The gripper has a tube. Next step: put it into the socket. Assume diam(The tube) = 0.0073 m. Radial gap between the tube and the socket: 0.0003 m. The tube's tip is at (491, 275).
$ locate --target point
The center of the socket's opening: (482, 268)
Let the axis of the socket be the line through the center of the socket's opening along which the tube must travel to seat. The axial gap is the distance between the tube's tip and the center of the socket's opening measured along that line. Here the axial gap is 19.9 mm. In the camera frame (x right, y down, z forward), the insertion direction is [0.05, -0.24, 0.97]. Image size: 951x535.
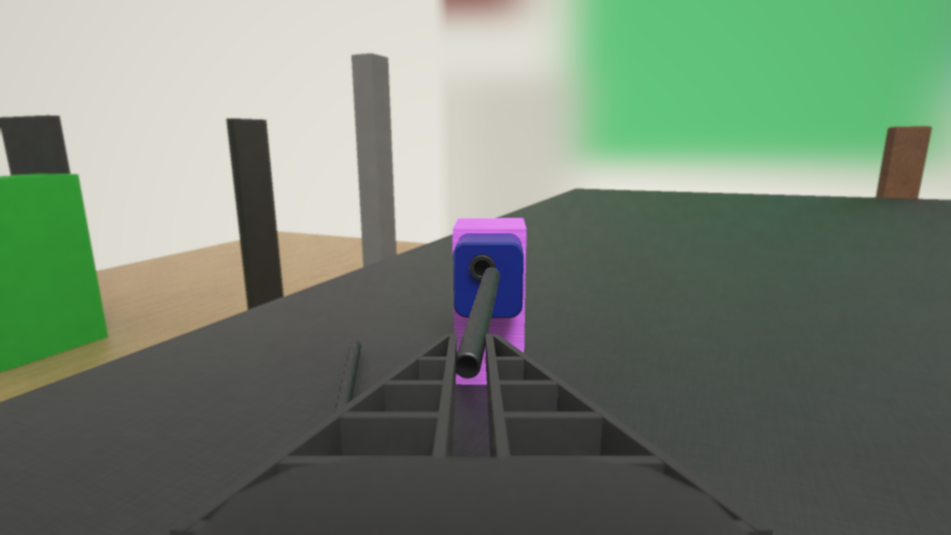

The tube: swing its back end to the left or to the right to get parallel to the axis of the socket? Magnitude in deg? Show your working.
Tip at (491, 275)
50 mm back along its center line: (482, 311)
If it were straight, that would be at (489, 311)
The difference has a component of 7.9 px to the left
At about 2.9 px/mm, that's 7.9 / 2.9 = 2.7 mm
Its back end leans asin(2.7 / 50) = 3° that way, so its tip points to the right
Answer: right, 3 deg

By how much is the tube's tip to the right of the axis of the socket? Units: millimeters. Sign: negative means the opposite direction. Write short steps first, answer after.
Tip at (491, 275), socket at (482, 268)
Gap along the axis ≈ 19.9 mm
Pushed straight in, it lands at (492, 264)
Its miss has a component of 10.2 px to the right
Scale that way ≈ 2.11 px/mm
Offset = 10.2 / 2.11 = 4.8 mm
Answer: 4.8

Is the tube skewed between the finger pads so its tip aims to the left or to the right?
right

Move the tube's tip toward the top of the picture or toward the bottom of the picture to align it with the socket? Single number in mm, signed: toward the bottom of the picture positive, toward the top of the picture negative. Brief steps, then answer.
Tip at (491, 275), socket at (482, 268)
Gap along the axis ≈ 19.9 mm
Pushed straight in, it lands at (492, 264)
Its miss has a component of 3.7 px toward the top of the picture
Scale that way ≈ 2.05 px/mm
Offset = 3.7 / 2.05 = 1.8 mm
Answer: 1.8

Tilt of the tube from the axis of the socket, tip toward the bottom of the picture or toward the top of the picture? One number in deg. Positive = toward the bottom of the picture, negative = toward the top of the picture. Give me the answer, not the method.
0

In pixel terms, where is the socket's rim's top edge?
(482, 260)

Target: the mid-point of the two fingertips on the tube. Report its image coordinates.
(471, 348)

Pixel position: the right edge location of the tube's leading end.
(500, 275)

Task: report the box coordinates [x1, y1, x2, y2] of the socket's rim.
[473, 260, 490, 276]

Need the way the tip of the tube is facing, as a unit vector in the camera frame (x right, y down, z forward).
[0.11, -0.24, 0.97]
